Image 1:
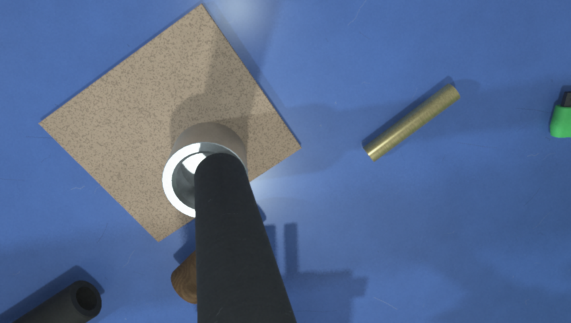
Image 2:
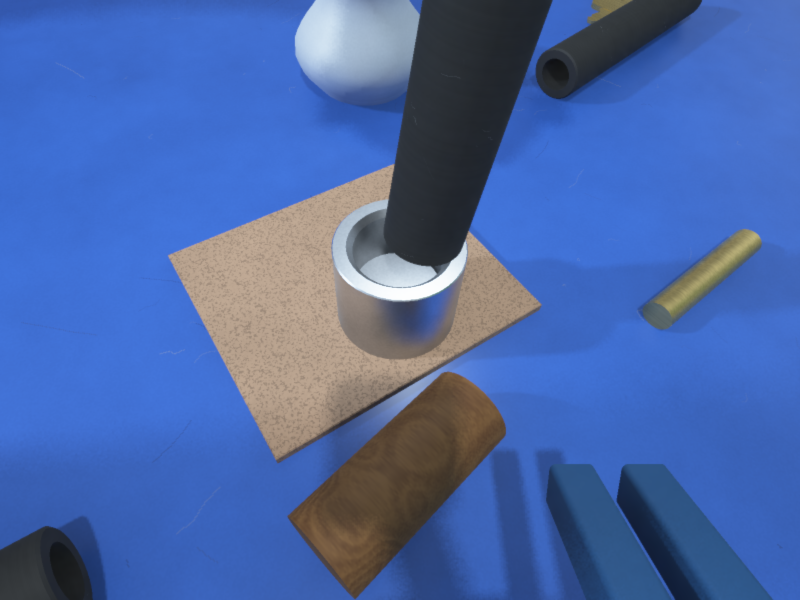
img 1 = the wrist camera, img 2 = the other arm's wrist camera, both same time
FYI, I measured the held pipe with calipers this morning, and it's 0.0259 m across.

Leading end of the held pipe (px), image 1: (220, 176)
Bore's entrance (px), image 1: (205, 182)
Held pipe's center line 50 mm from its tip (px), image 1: (229, 229)
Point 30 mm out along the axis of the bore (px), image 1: (201, 211)
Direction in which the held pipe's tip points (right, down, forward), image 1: [-0.23, -0.37, 0.90]
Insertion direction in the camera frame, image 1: [-0.12, -0.38, 0.92]
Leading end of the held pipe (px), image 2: (423, 234)
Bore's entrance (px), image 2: (399, 245)
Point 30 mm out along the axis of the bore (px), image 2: (404, 170)
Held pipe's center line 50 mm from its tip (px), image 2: (461, 91)
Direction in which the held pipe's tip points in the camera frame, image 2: [-0.14, 0.57, 0.81]
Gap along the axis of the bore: 2 mm
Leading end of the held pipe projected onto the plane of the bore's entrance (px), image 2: (423, 238)
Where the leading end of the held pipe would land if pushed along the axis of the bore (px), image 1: (220, 175)

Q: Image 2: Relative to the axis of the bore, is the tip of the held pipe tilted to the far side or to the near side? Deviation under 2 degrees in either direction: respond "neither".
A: neither

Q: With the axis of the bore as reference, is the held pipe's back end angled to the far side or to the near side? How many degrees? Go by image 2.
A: Far side, 1 degree

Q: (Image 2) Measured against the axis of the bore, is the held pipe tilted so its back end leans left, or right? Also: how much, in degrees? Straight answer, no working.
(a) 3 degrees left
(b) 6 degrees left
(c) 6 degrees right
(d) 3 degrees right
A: c

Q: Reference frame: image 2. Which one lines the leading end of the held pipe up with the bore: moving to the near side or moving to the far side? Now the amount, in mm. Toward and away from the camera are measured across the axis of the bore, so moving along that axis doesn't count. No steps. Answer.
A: Near side, 4 mm

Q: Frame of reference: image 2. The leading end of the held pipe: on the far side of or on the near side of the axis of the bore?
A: Far side

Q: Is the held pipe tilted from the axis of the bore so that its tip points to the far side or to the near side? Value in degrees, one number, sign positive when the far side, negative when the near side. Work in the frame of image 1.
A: 1
